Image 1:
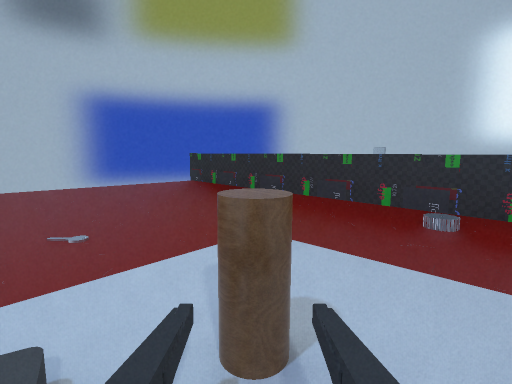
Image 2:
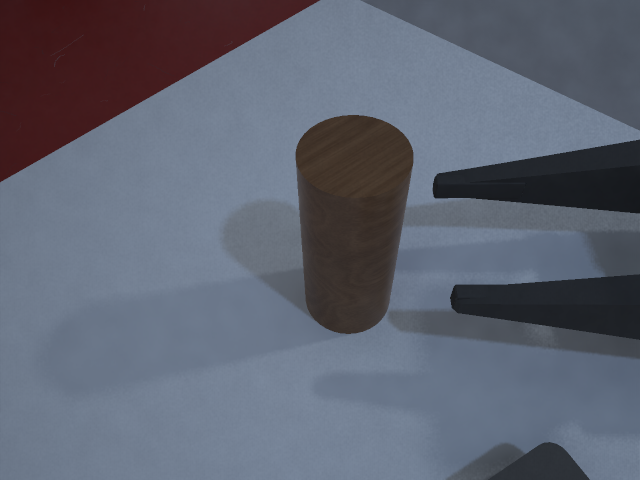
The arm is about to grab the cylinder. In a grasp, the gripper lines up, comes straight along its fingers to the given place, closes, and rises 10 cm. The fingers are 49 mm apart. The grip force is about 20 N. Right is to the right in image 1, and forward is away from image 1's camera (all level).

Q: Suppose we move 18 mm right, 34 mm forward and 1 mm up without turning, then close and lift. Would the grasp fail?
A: Yes
